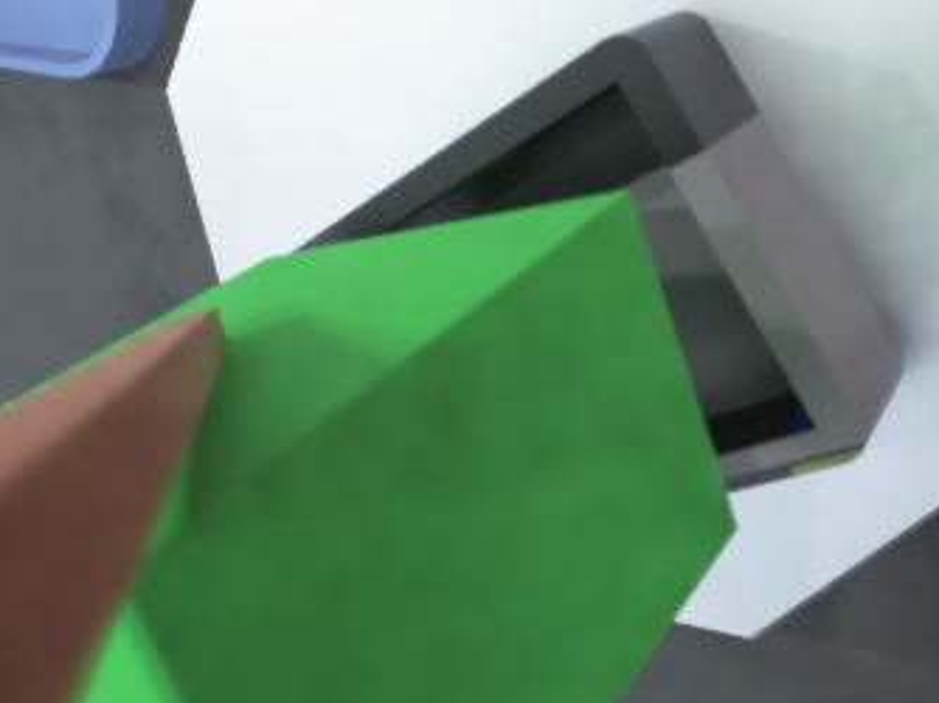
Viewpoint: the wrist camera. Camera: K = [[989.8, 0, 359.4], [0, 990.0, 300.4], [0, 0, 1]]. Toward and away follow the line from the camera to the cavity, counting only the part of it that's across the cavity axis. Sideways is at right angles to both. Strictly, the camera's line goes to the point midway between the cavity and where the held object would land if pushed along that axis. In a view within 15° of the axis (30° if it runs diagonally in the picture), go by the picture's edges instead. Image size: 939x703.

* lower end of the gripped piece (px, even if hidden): (473, 371)
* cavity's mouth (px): (506, 348)
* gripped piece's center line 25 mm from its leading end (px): (343, 479)
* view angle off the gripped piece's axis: 47°
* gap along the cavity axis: 8.0 mm
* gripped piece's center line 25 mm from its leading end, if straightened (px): (351, 465)
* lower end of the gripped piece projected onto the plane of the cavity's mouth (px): (505, 346)
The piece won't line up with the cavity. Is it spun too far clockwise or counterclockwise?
It's spun 15° too far clockwise.
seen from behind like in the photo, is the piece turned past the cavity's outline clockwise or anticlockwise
clockwise
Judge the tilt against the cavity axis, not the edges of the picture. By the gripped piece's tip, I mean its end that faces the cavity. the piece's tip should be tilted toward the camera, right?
no
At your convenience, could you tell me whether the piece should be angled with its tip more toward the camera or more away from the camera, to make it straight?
Away
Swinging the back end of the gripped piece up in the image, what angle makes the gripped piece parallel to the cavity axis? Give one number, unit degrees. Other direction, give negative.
+1
